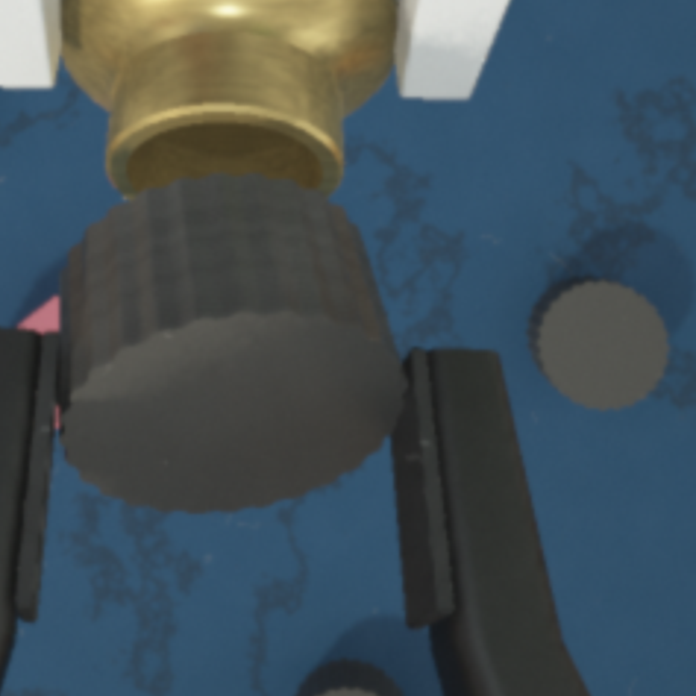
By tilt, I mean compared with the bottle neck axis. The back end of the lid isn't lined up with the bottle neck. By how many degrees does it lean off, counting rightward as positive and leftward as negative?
+8°
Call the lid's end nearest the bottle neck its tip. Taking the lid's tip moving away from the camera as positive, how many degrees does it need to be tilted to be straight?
-16°
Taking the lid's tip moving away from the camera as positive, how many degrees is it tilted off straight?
16°
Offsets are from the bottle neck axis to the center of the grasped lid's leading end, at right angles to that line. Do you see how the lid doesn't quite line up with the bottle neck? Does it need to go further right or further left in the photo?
It needs to go further right.
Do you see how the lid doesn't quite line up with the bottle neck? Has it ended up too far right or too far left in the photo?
It's ended up too far left.
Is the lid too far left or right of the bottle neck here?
left
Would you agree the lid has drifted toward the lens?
No
